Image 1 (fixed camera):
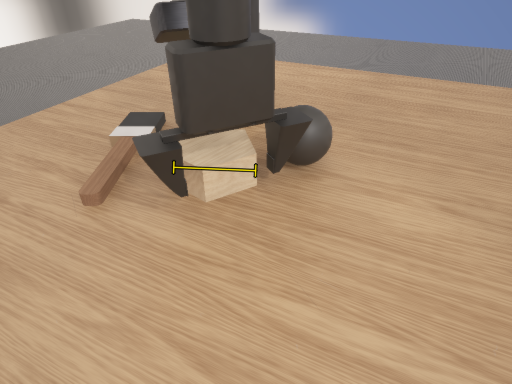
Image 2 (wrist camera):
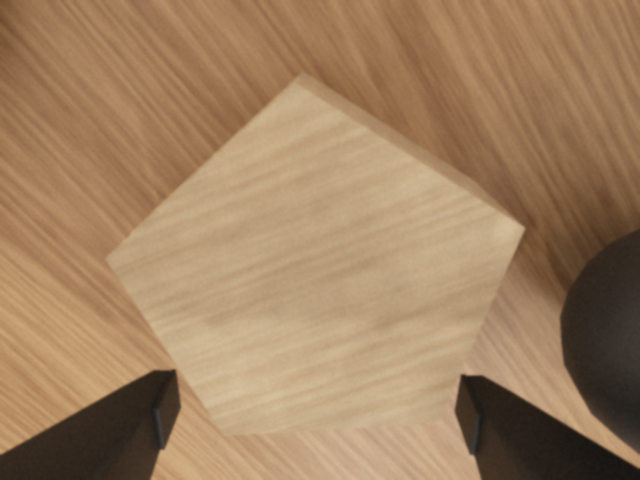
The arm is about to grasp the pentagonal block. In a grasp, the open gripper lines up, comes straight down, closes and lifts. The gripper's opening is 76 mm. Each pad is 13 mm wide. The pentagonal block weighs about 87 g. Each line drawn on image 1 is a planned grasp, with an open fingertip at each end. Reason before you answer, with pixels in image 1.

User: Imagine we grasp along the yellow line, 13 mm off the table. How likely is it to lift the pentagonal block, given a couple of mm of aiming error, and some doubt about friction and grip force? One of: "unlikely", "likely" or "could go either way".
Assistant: Open fingertips: (173, 167) and (255, 170)
Way in: a finger hits the pentagonal block at (168, 151).
Answer: unlikely
